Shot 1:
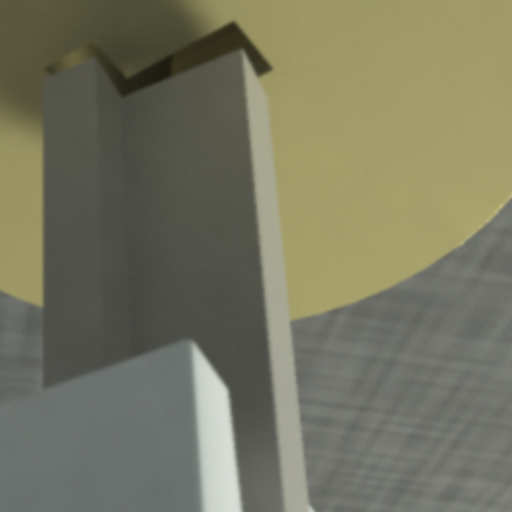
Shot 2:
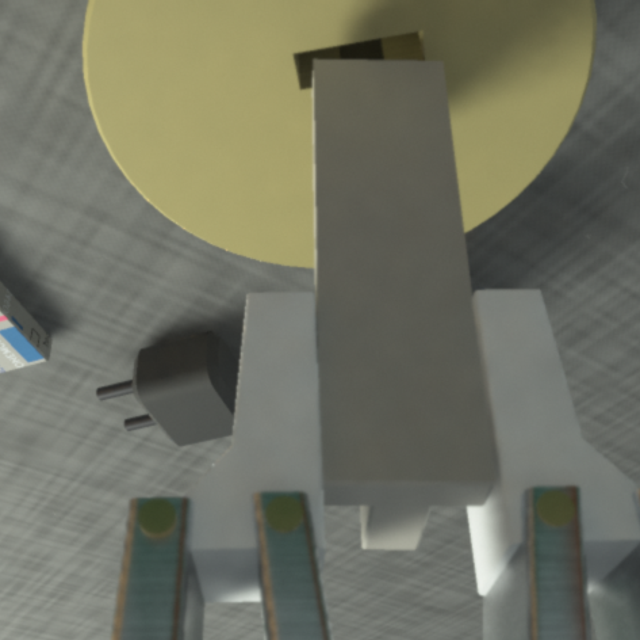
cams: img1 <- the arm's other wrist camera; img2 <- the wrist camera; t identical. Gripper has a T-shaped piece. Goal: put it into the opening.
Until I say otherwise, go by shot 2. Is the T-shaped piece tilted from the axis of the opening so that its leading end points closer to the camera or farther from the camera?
closer
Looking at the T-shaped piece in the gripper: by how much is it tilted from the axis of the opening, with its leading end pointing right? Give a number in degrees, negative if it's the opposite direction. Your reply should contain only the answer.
2
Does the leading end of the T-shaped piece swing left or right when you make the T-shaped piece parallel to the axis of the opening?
left
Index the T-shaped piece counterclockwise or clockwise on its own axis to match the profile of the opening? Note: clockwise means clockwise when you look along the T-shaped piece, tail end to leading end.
counterclockwise
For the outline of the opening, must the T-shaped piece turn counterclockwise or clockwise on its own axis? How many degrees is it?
counterclockwise, 11°
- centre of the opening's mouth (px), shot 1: (174,87)
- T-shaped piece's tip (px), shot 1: (167,105)
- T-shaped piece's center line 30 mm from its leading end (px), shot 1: (179,307)
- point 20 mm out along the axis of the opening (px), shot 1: (166,216)
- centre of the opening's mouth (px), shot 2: (364,97)
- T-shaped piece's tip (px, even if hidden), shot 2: (372,109)
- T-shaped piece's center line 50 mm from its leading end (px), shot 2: (386,335)
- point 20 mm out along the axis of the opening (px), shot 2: (373,169)
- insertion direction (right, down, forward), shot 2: [-0.03, -0.81, 0.58]
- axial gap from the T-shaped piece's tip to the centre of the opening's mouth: 4 mm
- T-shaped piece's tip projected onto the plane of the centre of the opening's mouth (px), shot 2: (371,96)
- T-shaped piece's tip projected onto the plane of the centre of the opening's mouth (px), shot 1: (169,81)
